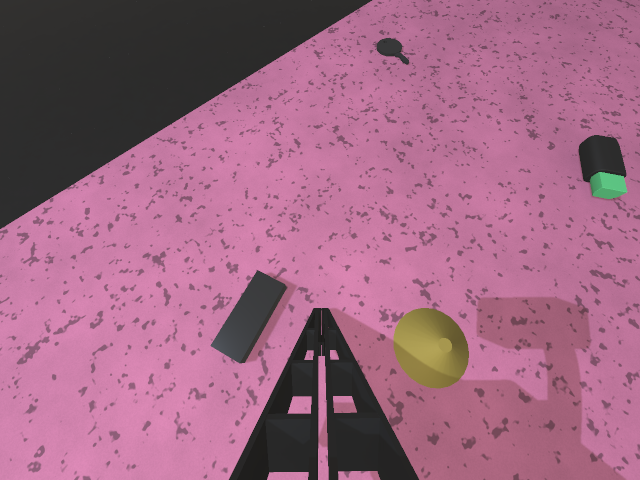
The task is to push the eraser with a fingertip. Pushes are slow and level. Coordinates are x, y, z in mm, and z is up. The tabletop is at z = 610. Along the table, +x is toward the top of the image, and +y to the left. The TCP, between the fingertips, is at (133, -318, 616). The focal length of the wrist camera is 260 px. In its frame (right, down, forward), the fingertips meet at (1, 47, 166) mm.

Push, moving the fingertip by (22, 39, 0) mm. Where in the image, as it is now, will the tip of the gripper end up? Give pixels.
(262, 280)

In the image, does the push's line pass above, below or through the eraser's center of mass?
Above it

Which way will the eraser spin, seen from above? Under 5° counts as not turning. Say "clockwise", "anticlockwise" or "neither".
anticlockwise
